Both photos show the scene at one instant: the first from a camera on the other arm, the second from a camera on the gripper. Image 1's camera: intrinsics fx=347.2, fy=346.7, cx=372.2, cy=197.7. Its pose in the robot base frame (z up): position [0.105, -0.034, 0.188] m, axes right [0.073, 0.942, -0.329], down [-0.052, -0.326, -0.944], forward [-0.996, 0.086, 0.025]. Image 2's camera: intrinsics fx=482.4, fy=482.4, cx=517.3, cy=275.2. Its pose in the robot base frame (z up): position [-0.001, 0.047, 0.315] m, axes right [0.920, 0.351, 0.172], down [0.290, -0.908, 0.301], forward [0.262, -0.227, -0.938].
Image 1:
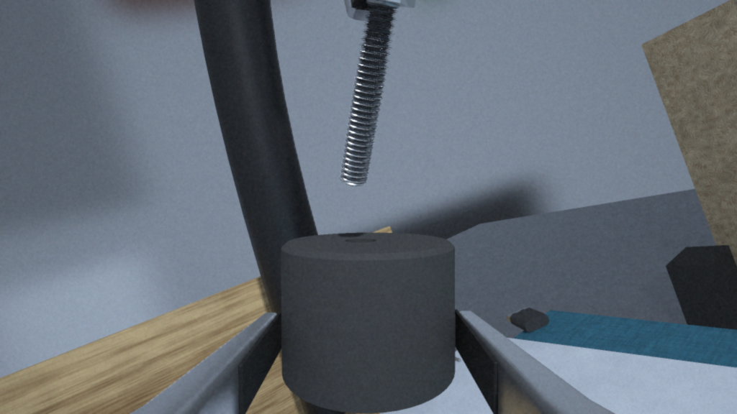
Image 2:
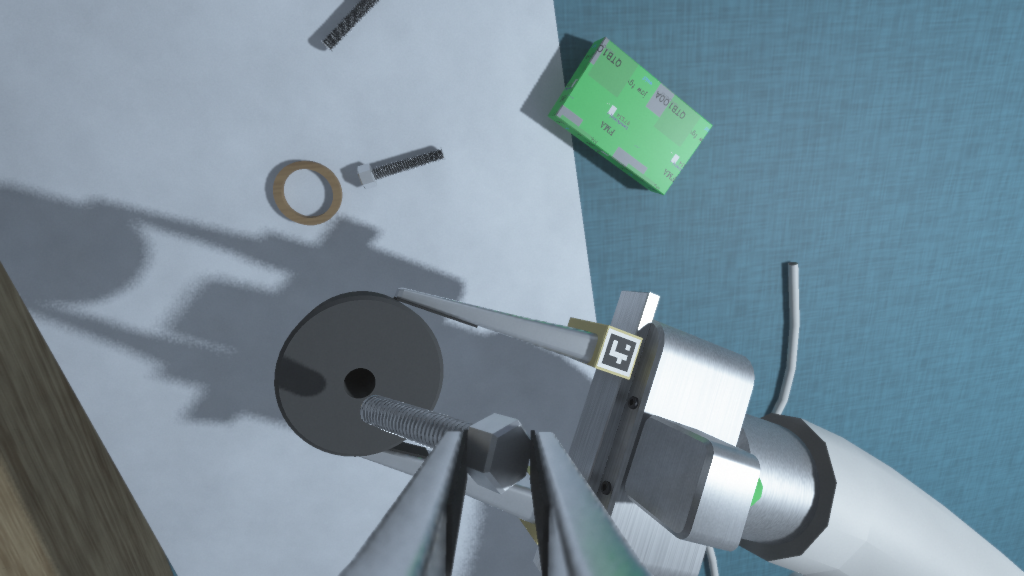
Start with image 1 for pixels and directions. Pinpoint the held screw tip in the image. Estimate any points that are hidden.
(352, 180)

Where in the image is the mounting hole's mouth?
(360, 240)

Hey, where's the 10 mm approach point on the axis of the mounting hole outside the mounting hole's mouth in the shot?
(360, 206)

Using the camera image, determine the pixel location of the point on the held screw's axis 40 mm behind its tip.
(379, 24)

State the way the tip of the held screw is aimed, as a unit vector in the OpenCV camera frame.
[-0.18, 0.88, 0.44]

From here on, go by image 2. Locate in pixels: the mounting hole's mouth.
(359, 383)

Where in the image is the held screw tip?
(372, 409)

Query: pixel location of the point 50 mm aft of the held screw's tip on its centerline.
(504, 454)

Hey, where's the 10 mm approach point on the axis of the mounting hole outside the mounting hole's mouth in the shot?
(360, 391)

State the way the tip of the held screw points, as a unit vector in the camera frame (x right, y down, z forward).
[-0.73, 0.01, 0.68]

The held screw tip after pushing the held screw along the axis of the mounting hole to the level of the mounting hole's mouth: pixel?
(370, 393)

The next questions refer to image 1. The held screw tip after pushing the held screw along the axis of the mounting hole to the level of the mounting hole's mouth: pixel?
(353, 242)

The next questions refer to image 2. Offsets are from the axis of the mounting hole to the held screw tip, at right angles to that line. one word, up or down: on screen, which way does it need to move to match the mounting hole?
up

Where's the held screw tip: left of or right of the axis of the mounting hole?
Right

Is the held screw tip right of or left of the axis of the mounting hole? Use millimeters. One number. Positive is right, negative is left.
+3

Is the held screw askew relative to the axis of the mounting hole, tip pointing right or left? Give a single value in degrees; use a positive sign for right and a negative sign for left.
-28.0

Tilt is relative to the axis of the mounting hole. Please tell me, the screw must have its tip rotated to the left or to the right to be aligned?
To the right.

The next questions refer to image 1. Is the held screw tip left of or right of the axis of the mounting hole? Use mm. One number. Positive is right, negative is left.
-2

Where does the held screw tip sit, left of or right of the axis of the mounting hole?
Left
